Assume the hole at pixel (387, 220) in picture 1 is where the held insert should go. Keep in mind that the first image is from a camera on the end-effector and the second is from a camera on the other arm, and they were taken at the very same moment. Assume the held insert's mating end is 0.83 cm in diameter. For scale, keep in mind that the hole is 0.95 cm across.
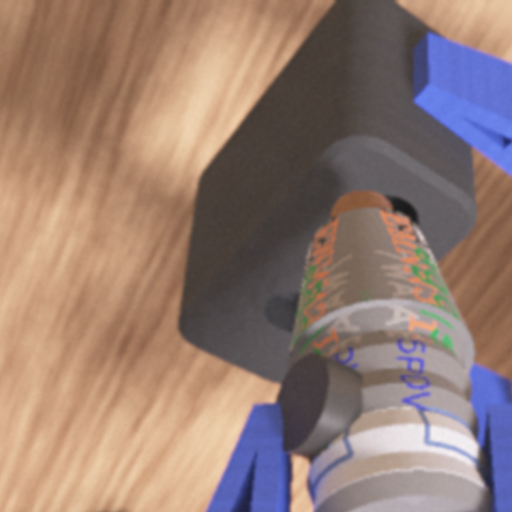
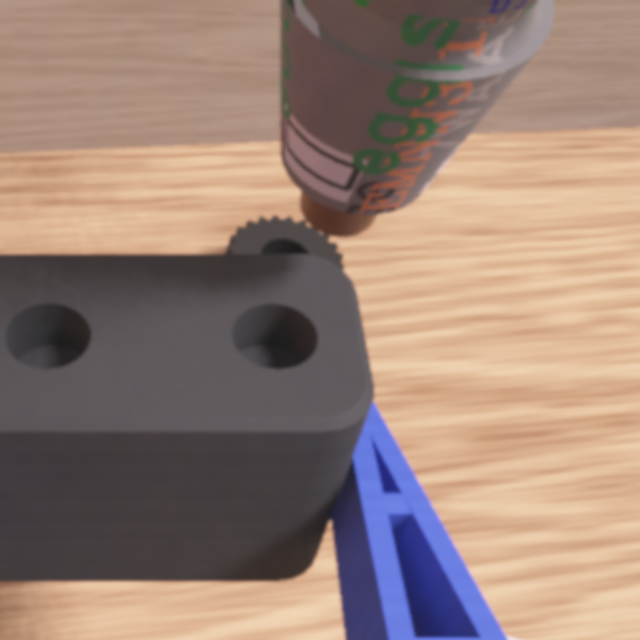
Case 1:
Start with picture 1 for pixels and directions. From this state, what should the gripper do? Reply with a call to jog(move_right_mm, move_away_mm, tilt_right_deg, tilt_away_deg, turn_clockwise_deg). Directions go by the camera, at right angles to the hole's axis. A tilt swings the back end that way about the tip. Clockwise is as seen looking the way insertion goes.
jog(3.6, 10.3, -6, -1, 0)
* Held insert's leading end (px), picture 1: (361, 213)
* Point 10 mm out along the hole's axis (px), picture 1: (387, 269)
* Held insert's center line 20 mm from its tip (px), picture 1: (376, 327)
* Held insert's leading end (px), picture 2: (337, 208)
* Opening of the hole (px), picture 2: (274, 335)
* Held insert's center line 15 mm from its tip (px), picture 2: (378, 93)
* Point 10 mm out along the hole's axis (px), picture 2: (288, 269)
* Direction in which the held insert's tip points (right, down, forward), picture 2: [-0.05, 0.48, 0.88]
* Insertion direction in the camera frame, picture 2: [0.00, 0.56, 0.83]
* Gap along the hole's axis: 9.9 mm
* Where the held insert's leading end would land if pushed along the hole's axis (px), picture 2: (320, 275)
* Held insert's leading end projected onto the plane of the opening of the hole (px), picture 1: (362, 163)
